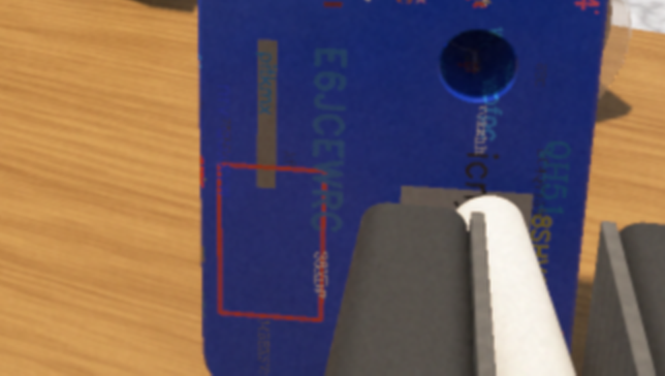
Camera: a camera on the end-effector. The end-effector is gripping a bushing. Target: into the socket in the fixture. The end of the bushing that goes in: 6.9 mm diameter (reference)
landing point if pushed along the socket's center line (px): (475, 76)
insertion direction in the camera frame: [0.07, -0.30, 0.95]
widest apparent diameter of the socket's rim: 76 px
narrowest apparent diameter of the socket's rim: 68 px
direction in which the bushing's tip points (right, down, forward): [-0.05, -0.31, 0.95]
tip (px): (486, 230)
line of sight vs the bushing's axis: 35 degrees
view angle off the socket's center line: 26 degrees
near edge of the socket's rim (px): (475, 31)
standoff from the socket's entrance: 30.8 mm
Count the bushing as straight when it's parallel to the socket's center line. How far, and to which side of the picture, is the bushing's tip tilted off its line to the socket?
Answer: 7° to the left
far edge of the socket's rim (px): (480, 100)
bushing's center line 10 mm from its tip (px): (506, 301)
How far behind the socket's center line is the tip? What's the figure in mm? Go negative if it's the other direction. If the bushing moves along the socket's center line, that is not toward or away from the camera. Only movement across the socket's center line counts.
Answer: 1.4
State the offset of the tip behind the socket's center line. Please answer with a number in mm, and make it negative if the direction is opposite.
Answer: 1.4
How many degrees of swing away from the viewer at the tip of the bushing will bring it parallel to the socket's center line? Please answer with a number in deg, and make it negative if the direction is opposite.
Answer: 1
